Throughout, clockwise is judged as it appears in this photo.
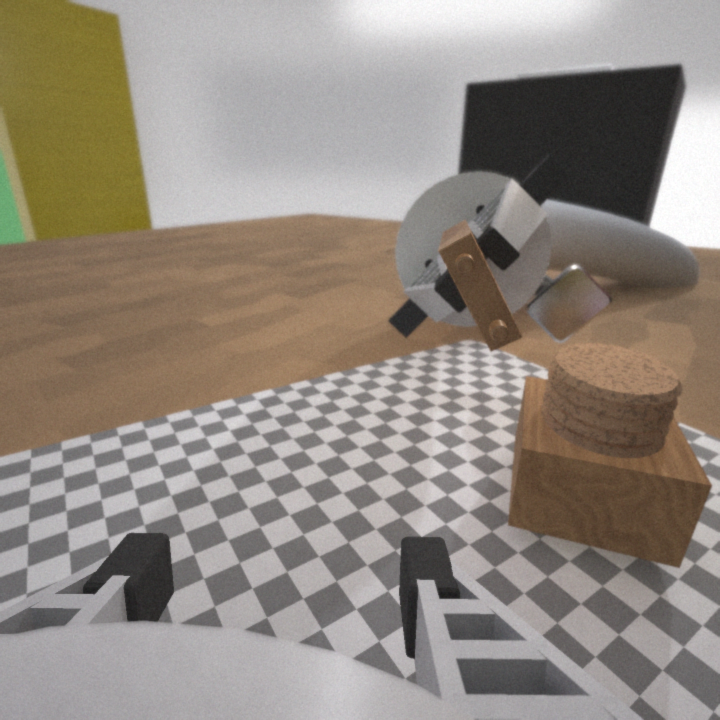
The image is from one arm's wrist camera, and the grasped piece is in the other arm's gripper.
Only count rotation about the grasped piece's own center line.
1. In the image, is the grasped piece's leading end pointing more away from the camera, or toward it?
toward
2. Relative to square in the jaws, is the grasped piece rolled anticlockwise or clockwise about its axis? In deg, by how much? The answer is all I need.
clockwise, 18°
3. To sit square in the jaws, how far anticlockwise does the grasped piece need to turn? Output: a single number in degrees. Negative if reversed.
18
